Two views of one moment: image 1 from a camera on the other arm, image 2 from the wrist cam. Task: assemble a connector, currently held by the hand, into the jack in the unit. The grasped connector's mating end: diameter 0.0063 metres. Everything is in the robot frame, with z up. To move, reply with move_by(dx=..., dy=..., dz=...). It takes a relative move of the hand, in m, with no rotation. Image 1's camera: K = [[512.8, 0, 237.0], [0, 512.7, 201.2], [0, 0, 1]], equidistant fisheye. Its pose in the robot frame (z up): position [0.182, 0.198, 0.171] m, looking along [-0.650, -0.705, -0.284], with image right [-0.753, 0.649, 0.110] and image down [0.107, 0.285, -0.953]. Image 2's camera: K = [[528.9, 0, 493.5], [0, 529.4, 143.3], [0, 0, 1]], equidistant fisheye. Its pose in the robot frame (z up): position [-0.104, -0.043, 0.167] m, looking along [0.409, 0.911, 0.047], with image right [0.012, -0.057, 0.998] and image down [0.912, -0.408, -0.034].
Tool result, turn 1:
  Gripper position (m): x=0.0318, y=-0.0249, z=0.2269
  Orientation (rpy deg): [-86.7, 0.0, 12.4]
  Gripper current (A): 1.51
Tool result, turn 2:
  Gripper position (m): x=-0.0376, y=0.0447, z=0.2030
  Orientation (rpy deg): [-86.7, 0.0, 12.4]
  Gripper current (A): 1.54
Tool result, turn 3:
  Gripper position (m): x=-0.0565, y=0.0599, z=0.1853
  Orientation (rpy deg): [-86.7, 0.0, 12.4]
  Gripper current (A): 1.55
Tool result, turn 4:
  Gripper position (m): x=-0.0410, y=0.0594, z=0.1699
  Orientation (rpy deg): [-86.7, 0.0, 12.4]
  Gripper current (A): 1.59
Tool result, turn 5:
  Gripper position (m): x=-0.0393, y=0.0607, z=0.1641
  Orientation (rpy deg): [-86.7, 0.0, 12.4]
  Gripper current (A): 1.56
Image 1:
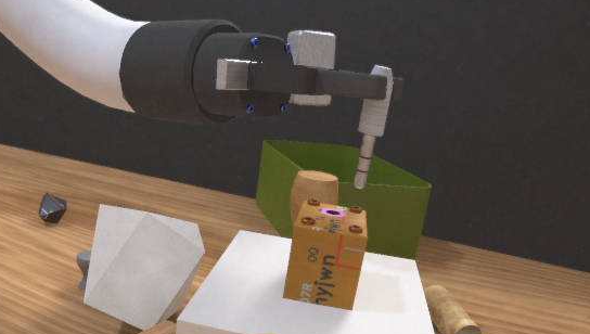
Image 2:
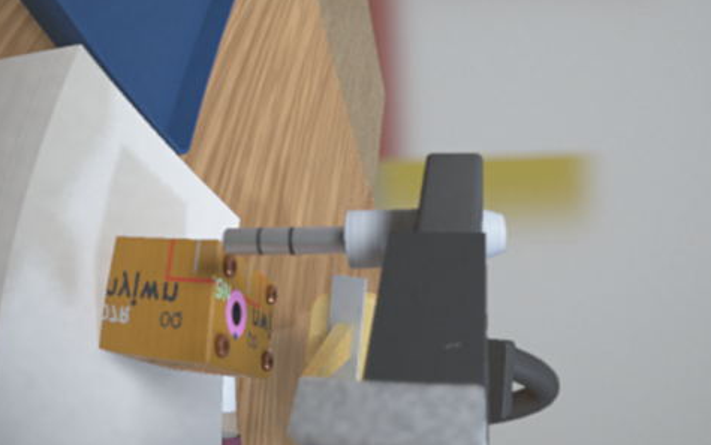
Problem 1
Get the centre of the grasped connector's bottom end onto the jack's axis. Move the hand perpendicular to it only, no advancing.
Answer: move_by(dx=0.0289, dy=0.0071, dz=0.0000)
